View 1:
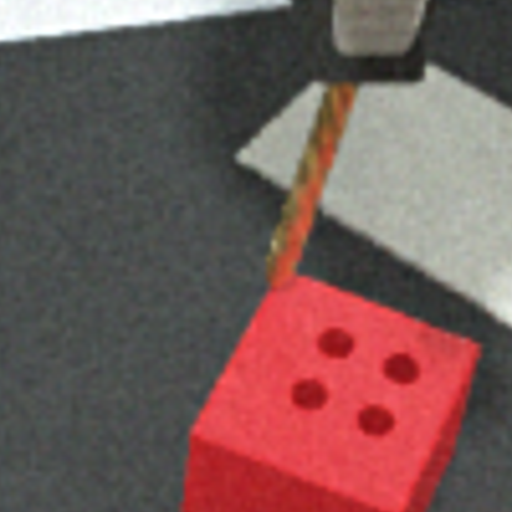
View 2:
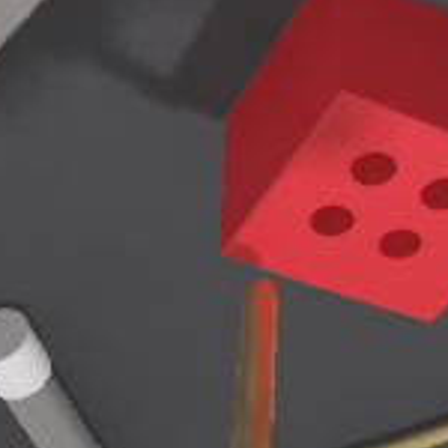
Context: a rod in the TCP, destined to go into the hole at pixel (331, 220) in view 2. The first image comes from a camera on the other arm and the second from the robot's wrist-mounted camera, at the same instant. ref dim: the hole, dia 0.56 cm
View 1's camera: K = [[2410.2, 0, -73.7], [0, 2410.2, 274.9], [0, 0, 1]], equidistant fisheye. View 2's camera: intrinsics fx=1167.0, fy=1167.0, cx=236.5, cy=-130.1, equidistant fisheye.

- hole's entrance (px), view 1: [335, 343]
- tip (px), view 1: [275, 278]
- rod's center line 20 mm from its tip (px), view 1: [310, 179]
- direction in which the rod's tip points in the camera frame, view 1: [-0.13, 0.66, 0.74]
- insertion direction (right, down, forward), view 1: [0.02, 0.63, 0.78]
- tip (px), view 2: [261, 286]
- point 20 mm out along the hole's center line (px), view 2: [341, 350]
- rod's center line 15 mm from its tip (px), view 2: [256, 371]
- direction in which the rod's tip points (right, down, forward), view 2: [0.06, -0.34, 0.94]
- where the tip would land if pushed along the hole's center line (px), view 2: [261, 265]
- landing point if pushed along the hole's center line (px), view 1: [273, 295]
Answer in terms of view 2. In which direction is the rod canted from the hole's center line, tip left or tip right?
right
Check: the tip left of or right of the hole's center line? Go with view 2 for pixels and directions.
left
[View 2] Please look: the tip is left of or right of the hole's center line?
left
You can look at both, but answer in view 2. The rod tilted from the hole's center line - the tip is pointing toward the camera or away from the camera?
away
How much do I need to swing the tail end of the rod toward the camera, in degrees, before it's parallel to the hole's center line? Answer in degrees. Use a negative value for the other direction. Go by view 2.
-9
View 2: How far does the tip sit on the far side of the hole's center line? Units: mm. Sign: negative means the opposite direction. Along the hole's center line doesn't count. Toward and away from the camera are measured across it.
+7.6
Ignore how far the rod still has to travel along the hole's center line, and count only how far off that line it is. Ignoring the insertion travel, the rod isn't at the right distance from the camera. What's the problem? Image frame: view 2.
It's too far from the camera.
